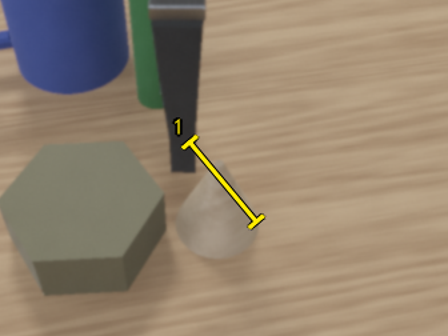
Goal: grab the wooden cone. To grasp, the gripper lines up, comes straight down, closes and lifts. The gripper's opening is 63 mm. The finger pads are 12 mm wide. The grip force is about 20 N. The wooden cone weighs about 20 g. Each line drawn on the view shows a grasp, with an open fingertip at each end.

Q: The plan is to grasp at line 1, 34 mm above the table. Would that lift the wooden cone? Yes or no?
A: Yes
